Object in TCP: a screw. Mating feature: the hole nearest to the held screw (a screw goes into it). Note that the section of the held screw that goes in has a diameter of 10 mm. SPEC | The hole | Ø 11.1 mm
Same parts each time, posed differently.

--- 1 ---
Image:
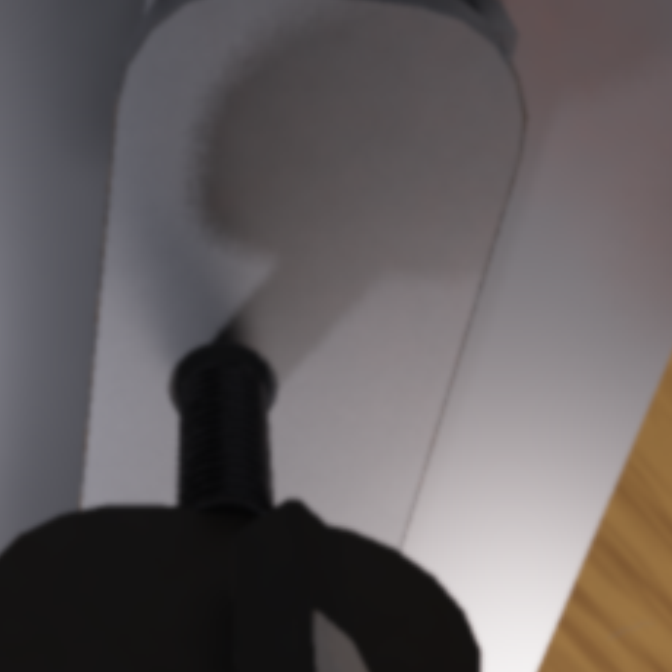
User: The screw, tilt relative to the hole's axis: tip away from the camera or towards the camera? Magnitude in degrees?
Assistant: 0.0°
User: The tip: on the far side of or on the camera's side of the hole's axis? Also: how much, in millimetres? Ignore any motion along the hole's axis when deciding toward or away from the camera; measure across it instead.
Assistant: 0.0 mm
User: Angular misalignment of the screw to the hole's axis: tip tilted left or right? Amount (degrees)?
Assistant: 0.0°

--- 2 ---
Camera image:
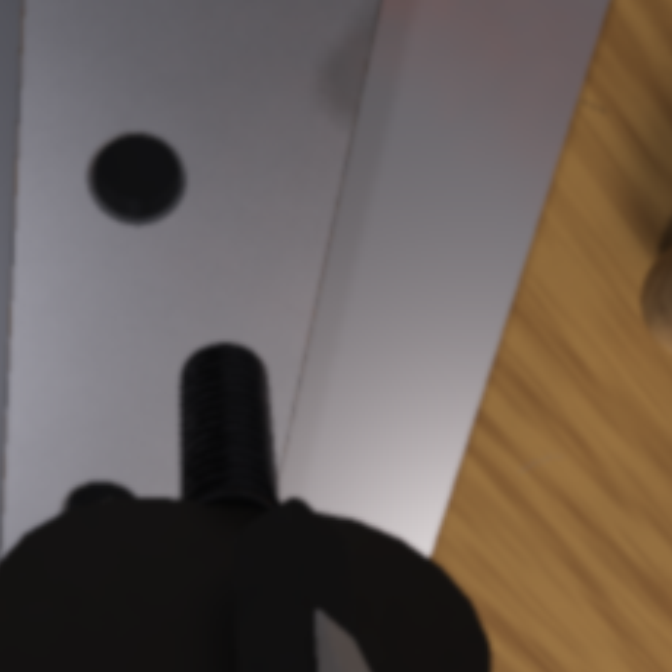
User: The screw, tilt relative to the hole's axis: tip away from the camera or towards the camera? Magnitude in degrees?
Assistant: 4.0° towards
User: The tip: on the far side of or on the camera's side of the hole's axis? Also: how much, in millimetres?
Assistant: 8.9 mm to the far side
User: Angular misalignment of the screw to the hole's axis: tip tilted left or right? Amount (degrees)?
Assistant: 0.8° left

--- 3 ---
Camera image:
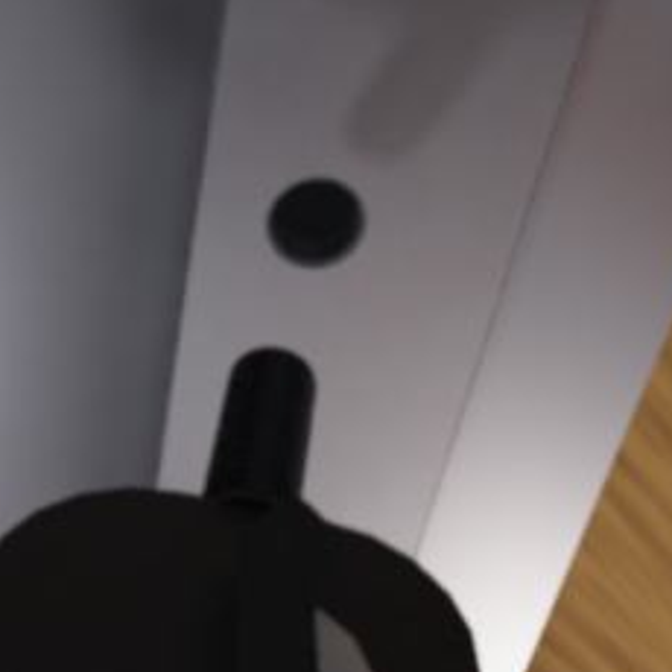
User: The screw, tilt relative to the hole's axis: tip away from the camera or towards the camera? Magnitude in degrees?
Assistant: 2.0° towards
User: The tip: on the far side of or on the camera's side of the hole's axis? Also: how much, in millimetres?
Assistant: 4.8 mm to the far side
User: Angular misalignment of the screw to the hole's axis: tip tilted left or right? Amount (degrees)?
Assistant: 8.8° right

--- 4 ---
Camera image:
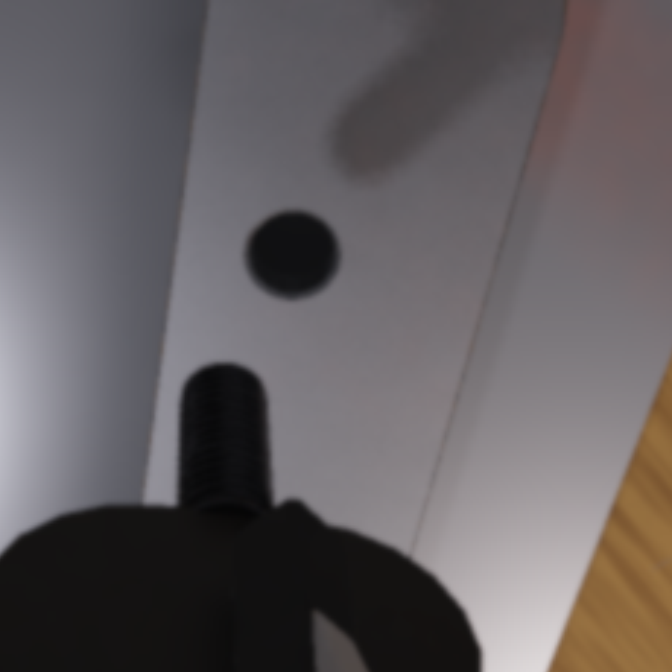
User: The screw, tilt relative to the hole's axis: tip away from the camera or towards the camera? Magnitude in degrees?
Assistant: 3.9° towards
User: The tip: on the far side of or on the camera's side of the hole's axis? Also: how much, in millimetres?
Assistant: 5.4 mm to the far side
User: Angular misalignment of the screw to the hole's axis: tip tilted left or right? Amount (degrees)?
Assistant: 5.4° left

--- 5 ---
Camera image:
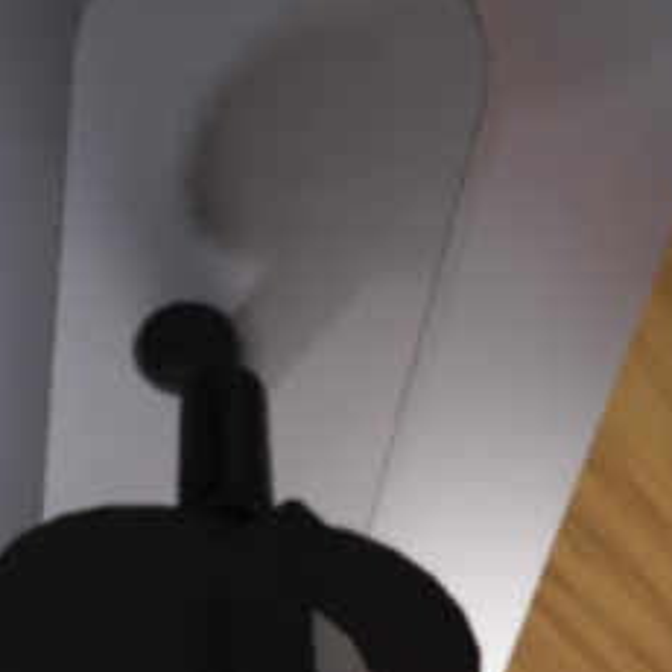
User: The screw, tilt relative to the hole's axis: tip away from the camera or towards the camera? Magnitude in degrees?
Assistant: 1.3° towards
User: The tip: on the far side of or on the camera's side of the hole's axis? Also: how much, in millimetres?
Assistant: 5.0 mm to the far side
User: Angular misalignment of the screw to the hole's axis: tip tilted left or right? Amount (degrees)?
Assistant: 1.7° right

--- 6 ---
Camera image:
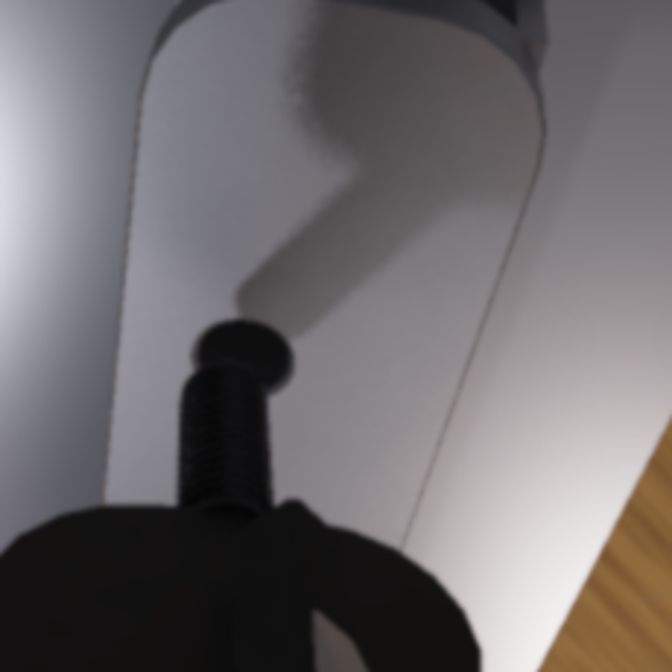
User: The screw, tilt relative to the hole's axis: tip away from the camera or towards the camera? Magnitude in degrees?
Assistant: 7.8° away
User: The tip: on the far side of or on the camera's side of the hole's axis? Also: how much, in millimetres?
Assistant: 1.4 mm to the camera's side
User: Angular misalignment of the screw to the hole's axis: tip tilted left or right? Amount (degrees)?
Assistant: 6.6° left

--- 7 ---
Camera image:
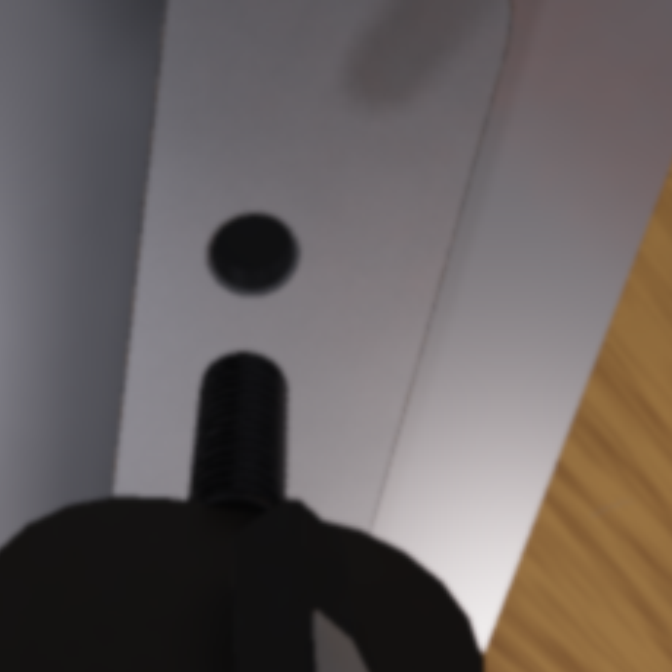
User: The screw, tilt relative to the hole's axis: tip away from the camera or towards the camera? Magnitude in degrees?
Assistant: 1.9° towards
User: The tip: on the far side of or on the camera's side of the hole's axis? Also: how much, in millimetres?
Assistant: 1.1 mm to the camera's side
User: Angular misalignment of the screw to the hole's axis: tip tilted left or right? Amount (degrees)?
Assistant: 3.4° right

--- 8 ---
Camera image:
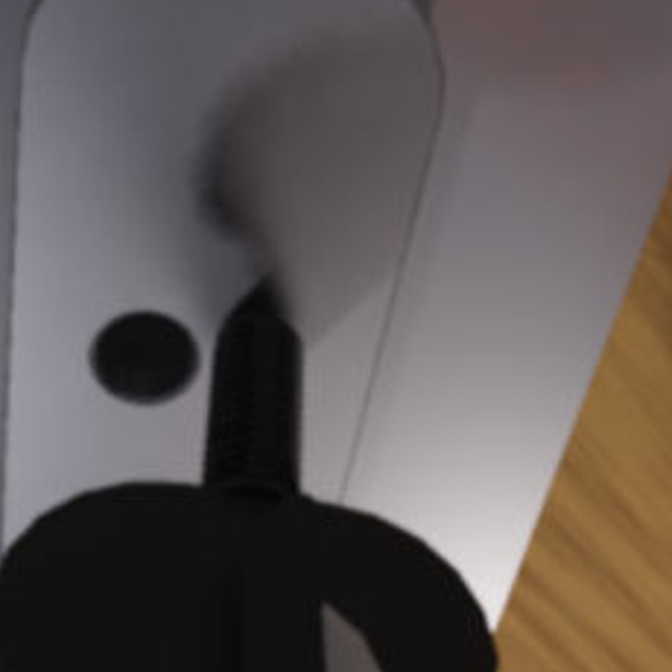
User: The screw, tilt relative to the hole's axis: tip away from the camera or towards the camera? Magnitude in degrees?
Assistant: 9.2° towards
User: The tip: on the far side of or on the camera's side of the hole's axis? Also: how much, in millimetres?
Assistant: 2.2 mm to the camera's side
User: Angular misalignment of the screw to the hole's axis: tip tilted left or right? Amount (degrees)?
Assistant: 3.8° right
